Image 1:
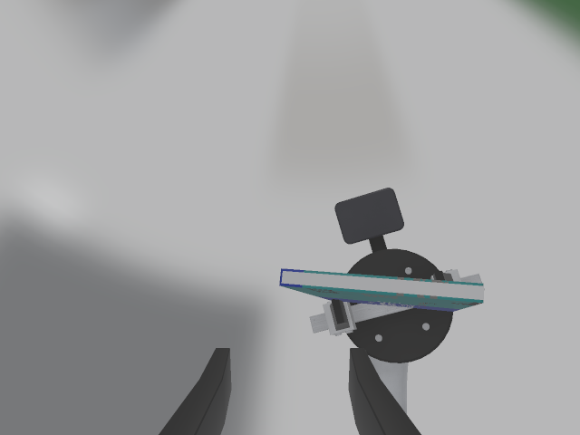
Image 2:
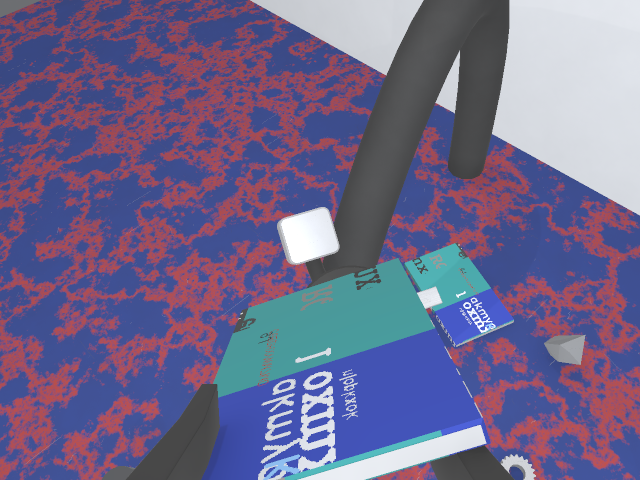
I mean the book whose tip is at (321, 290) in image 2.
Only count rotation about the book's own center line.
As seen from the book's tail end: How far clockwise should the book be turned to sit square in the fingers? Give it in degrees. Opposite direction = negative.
19
